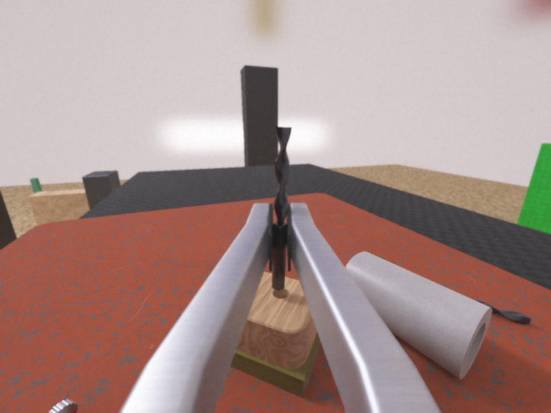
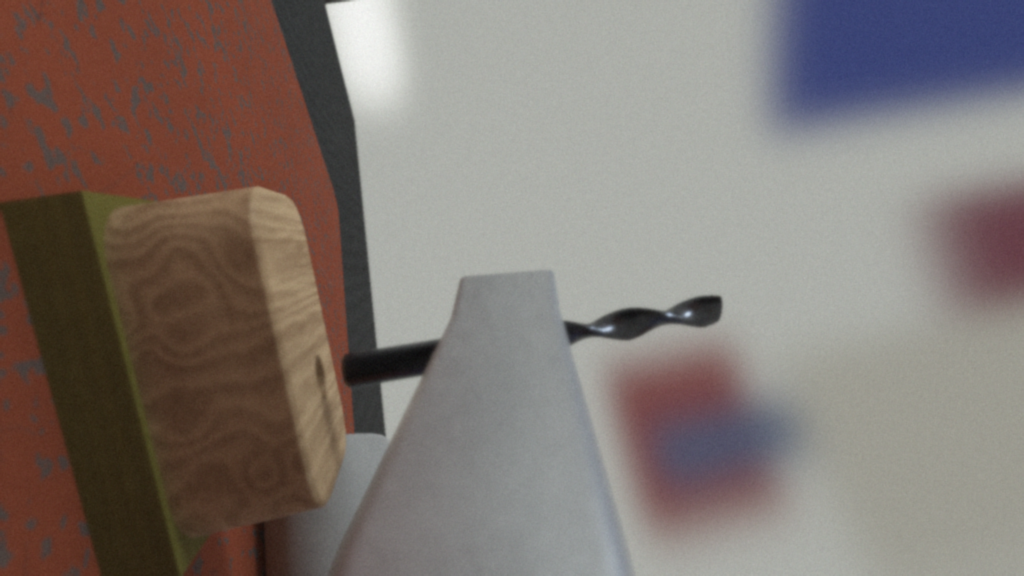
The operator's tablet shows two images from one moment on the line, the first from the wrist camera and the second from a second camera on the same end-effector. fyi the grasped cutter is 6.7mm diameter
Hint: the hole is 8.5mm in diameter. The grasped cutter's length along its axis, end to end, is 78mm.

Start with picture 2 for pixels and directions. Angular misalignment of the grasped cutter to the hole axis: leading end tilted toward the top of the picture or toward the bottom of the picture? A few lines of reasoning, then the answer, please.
Leading end at (344, 371)
50 mm back along its center line: (593, 329)
If it were straight, that would be at (591, 321)
The difference has a component of 8.6 px toward the bottom of the picture
At about 4.9 px/mm, that's 8.6 / 4.9 = 1.8 mm
Its rear end leans asin(1.8 / 50) = 2° that way, so its leading end points toward the top of the picture
Answer: up
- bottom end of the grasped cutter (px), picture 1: (278, 287)
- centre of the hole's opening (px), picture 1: (281, 292)
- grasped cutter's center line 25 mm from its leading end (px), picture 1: (279, 242)
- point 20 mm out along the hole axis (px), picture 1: (281, 258)
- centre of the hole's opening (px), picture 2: (321, 377)
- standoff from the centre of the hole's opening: 4.8 mm
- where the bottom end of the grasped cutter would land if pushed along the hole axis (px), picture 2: (318, 376)
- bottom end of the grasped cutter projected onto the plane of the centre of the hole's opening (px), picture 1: (278, 295)
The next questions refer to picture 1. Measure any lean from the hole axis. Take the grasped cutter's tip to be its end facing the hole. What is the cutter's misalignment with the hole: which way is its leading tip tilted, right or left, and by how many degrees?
Left, 2 degrees
